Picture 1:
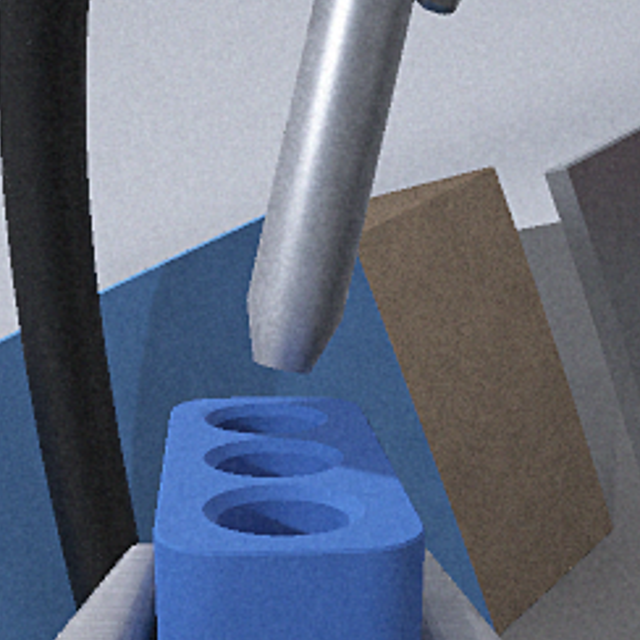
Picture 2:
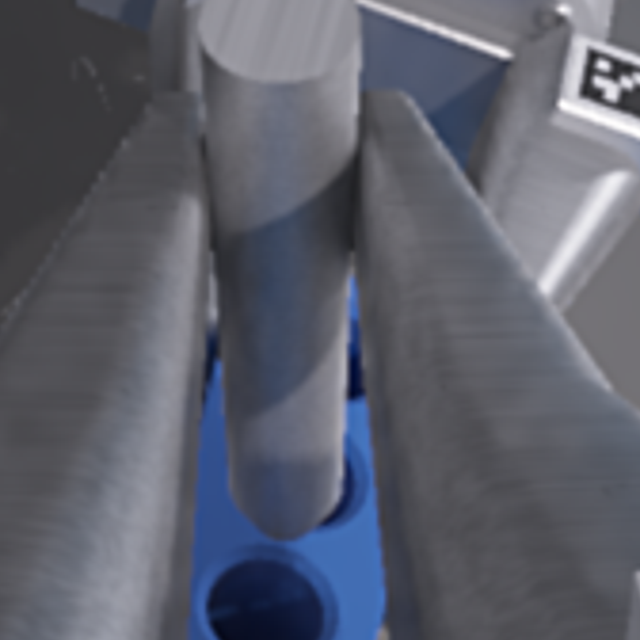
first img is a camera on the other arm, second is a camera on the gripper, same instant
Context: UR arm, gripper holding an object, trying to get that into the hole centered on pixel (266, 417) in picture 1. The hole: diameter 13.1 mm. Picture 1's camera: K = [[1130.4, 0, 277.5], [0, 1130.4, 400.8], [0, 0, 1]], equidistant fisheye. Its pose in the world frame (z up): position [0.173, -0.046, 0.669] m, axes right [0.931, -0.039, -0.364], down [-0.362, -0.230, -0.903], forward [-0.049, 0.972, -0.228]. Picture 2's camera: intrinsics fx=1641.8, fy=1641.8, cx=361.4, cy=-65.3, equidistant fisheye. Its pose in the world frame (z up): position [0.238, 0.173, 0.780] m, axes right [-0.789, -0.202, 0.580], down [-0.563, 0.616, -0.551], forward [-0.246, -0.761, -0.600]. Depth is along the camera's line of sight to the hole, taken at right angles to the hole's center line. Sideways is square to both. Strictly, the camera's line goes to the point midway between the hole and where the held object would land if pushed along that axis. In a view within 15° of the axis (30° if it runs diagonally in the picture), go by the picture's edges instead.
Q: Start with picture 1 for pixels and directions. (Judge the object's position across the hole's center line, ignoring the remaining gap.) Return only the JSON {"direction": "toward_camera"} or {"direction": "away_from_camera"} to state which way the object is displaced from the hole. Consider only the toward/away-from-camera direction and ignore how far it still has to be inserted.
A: {"direction": "toward_camera"}
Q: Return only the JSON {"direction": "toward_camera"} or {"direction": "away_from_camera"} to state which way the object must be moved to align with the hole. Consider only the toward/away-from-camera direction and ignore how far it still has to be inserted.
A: {"direction": "away_from_camera"}
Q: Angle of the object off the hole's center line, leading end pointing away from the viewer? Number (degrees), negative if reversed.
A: -3
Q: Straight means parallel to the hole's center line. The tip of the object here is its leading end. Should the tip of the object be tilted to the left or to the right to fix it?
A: The tip should be tilted to the right.
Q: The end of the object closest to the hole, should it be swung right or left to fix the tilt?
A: It should be swung right.
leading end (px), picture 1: (281, 366)
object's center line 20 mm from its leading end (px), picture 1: (318, 201)
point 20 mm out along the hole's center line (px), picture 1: (265, 260)
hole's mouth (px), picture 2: (268, 607)
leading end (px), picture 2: (285, 513)
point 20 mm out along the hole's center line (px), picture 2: (311, 527)
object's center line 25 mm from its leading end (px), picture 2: (283, 390)
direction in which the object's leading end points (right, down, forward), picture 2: [-0.03, 0.74, 0.67]
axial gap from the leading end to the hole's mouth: 8.2 mm
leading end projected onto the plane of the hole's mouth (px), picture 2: (269, 545)
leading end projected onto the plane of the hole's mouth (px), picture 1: (281, 432)
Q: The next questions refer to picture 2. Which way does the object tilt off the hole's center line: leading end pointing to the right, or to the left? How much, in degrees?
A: 12° right
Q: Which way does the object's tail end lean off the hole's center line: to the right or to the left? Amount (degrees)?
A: 12° left
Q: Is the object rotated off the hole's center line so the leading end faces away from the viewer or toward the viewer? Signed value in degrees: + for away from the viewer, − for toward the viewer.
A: 5
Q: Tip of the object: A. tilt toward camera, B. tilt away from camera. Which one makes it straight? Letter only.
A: A
